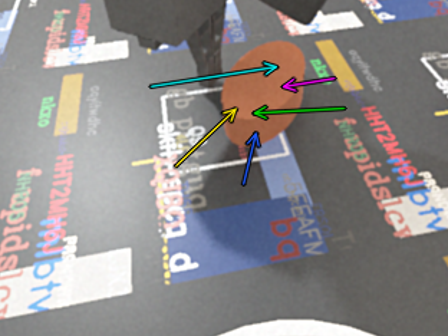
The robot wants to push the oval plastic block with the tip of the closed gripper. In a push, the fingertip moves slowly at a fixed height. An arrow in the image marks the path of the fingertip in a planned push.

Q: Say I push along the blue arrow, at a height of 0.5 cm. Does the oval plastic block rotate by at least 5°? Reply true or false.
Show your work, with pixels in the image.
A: The push goes from (243, 184) to (255, 133).
In the image, it goes mostly up.
The center of mass is at (264, 89). Projected to the push's height, it's at (264, 97).
The push's line passes through the center of mass.
Pushing up, through the center of mass, slides it with almost no turn.
Answer: false
